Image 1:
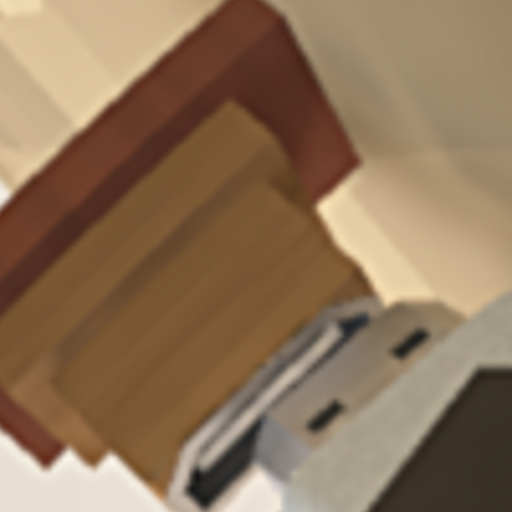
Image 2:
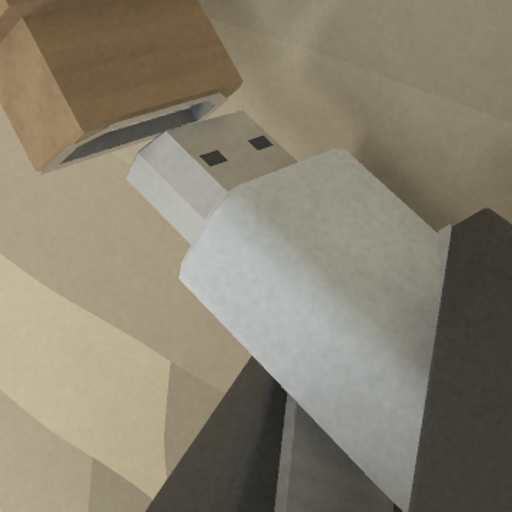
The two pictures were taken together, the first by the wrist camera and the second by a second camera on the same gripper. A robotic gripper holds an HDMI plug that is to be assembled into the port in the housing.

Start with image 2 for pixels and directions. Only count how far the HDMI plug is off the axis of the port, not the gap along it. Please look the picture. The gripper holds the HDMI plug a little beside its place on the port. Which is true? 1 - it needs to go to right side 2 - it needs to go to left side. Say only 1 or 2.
2

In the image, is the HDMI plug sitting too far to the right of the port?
Yes

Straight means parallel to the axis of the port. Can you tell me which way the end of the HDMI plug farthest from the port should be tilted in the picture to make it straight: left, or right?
Left

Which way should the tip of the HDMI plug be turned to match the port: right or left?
Right

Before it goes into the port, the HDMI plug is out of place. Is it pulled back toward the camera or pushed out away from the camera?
Pushed out

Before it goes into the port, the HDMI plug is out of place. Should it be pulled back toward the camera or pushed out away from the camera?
Pulled back

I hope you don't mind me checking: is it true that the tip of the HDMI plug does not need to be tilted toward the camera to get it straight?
No

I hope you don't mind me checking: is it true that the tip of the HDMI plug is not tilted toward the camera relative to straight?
Yes

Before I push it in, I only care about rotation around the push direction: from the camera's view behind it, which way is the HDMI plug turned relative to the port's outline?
Clockwise
